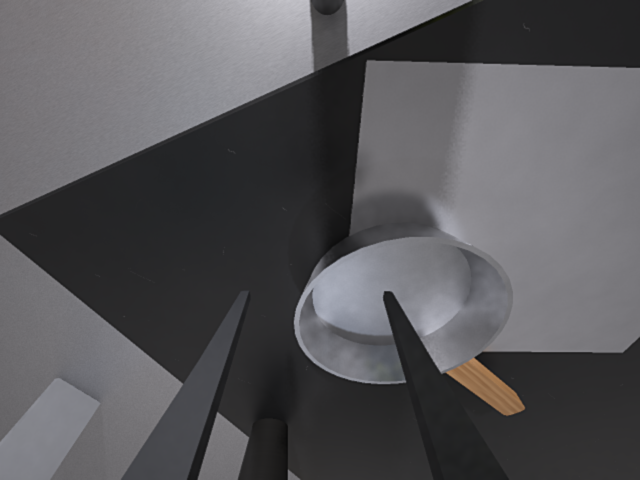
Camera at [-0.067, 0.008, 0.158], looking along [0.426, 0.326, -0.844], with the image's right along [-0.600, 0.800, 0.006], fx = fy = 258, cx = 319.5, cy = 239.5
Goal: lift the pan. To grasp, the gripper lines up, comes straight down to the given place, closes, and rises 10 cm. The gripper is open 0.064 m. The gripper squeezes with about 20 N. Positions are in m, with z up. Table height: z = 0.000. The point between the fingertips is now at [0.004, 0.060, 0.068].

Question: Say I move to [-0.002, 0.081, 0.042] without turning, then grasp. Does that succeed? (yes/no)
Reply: no

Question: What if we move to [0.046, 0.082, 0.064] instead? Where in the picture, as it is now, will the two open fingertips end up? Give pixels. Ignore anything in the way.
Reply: [250, 348] and [359, 348]
